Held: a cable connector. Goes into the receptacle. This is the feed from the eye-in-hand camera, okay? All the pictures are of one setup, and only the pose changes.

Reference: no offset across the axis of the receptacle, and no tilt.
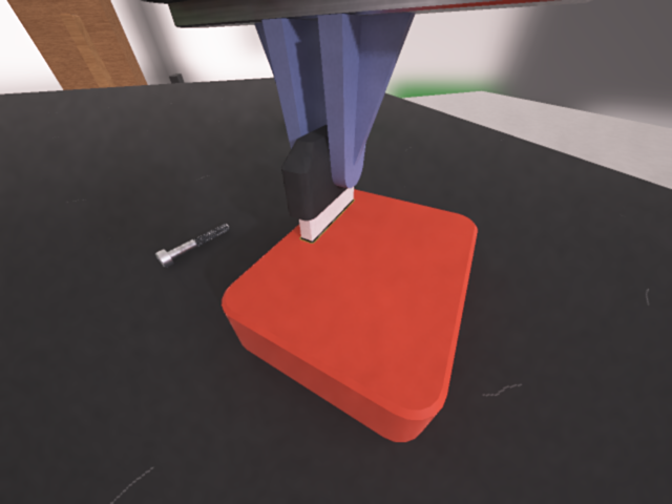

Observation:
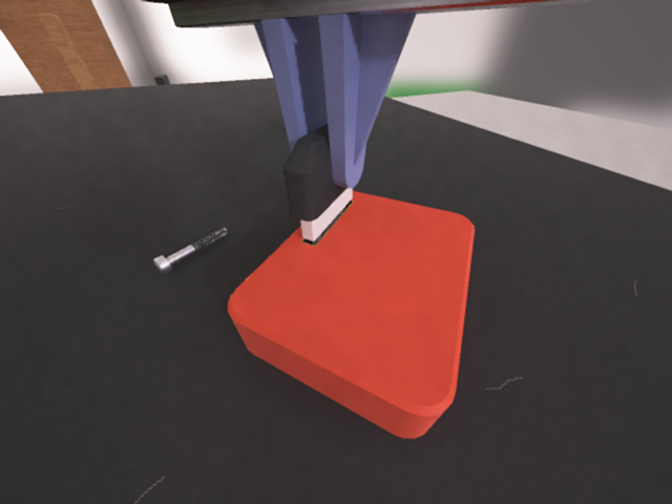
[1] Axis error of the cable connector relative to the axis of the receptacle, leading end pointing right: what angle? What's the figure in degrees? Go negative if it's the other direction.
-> 0
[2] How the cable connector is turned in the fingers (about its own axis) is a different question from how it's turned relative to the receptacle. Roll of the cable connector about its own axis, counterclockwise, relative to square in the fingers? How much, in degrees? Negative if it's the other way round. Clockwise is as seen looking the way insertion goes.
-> 2
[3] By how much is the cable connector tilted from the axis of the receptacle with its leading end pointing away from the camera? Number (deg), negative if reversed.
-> 0
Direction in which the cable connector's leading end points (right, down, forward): [0.02, 0.76, 0.65]

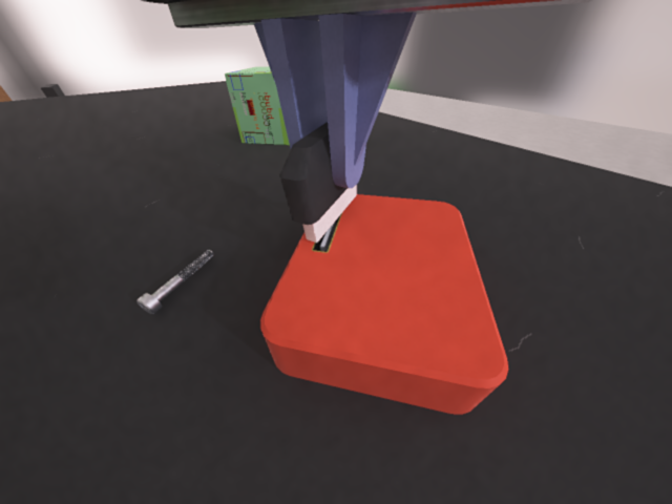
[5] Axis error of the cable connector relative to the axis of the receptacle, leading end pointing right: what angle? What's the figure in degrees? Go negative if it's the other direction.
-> 5
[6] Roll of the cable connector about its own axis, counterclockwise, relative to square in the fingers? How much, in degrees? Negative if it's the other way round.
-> 0
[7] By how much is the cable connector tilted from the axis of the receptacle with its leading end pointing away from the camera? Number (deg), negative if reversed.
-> 3
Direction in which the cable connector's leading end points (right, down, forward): [0.11, 0.72, 0.68]
